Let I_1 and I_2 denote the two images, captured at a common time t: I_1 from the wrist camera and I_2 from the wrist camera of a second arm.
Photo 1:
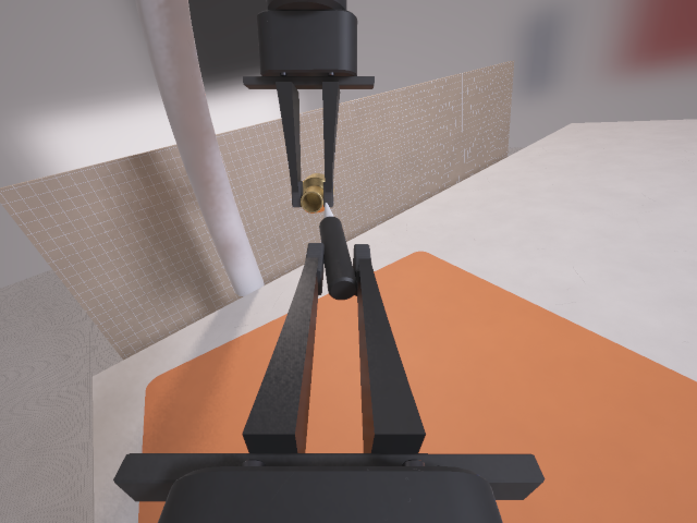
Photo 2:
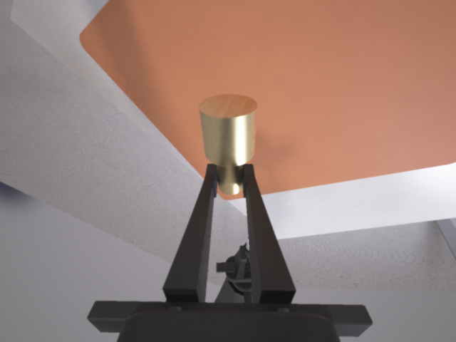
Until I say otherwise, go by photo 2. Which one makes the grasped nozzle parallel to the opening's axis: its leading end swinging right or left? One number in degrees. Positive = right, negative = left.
7
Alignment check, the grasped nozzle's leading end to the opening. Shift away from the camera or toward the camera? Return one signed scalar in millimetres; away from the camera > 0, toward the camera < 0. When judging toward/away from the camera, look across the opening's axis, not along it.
9.5
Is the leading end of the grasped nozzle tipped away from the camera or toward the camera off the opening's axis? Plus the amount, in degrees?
Hard to tell from this view: somewhere between 36° toward and 6° toward. A closer look or another angle would help.
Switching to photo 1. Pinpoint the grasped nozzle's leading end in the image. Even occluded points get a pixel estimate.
[326, 204]
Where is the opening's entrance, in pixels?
[312, 202]
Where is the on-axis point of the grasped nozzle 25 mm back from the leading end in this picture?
[330, 223]
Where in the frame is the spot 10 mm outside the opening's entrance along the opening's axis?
[310, 205]
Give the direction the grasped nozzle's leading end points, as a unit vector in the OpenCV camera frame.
[-0.14, -0.58, 0.80]
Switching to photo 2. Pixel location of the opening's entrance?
[230, 186]
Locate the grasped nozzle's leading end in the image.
[247, 238]
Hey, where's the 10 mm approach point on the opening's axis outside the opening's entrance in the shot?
[230, 195]
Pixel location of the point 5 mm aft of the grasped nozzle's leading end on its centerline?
[248, 239]
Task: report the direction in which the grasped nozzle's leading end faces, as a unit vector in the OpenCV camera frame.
[-0.16, -0.57, -0.80]
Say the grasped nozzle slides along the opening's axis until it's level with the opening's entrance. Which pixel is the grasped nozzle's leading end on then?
[250, 196]
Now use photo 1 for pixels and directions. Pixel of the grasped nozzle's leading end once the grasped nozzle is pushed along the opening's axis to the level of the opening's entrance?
[329, 189]
